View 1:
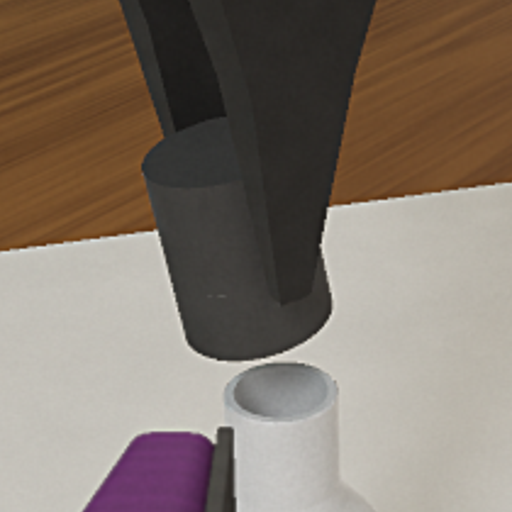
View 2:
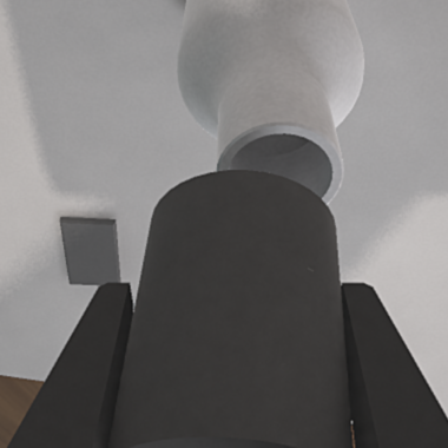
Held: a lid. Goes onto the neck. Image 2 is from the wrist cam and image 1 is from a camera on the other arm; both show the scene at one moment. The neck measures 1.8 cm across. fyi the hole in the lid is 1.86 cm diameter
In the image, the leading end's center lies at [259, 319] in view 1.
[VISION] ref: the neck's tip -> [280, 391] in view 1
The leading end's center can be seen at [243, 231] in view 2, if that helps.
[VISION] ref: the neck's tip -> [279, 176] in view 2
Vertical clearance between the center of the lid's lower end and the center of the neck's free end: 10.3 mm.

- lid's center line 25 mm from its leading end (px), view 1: [225, 178]
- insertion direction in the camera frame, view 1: [0.01, 0.93, 0.36]
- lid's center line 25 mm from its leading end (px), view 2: [232, 431]
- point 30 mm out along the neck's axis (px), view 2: [297, 360]
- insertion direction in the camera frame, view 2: [0.00, -0.60, 0.80]
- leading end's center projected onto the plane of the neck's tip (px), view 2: [242, 180]
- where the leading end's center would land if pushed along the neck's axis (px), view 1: [261, 376]
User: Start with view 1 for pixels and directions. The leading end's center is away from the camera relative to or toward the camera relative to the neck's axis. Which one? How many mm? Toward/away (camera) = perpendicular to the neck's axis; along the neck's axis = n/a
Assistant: away, 4.5 mm
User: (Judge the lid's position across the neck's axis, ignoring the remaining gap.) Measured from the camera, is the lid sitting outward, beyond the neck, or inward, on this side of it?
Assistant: Outward
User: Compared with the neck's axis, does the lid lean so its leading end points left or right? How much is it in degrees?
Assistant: right, 9 deg
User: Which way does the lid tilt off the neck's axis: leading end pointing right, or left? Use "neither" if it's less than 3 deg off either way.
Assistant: right
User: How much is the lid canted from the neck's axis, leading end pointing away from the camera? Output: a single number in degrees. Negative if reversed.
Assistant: 1
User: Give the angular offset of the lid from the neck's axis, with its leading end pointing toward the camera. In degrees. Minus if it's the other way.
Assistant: -1
